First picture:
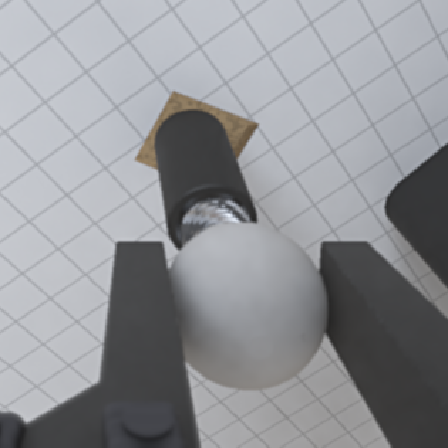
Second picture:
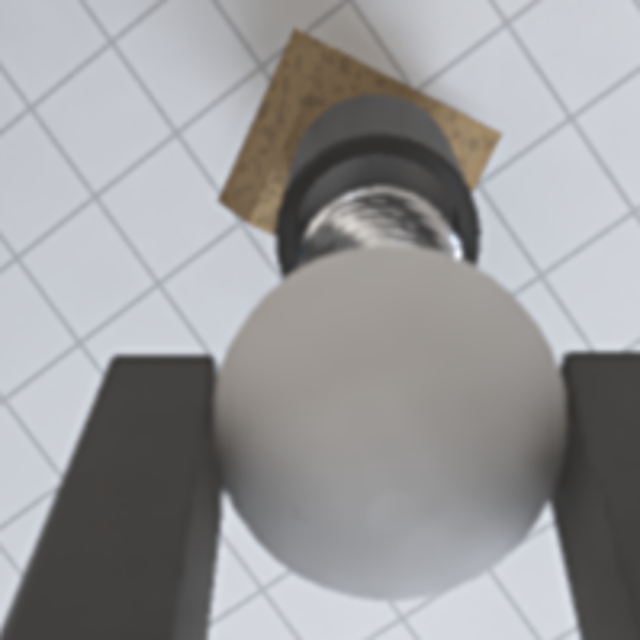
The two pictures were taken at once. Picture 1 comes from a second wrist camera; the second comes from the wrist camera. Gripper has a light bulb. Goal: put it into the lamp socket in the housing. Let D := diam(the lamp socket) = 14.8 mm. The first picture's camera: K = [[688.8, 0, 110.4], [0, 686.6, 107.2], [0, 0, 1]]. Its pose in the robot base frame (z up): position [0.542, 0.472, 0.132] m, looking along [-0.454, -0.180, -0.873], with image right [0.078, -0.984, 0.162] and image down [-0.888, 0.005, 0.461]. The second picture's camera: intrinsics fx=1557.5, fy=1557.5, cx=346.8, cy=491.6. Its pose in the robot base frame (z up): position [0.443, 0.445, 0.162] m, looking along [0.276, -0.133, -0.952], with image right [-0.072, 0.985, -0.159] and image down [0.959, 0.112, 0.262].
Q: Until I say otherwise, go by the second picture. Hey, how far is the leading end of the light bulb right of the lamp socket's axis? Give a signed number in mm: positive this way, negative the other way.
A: 0
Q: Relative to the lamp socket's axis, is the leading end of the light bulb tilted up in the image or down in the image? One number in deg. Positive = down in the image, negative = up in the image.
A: -12
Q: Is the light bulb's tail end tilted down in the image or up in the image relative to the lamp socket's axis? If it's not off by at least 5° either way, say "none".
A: down
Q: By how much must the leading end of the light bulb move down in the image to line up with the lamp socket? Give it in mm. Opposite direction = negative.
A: -1
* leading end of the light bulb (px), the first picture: (214, 229)
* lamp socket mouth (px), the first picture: (212, 224)
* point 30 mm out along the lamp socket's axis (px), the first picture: (239, 328)
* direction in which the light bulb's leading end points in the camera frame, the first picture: [0.00, -0.21, 0.98]
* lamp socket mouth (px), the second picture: (377, 240)
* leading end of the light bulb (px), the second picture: (379, 259)
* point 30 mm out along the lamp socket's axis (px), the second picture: (382, 318)
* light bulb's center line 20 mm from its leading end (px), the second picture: (385, 363)
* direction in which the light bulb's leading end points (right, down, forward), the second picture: [-0.01, -0.52, 0.86]
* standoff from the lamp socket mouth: 3 mm
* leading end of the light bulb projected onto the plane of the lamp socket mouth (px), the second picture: (378, 252)
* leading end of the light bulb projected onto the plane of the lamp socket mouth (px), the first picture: (212, 220)
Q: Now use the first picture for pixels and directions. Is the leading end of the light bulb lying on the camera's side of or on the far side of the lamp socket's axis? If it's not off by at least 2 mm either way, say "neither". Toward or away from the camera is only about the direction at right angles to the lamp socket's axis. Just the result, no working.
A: neither
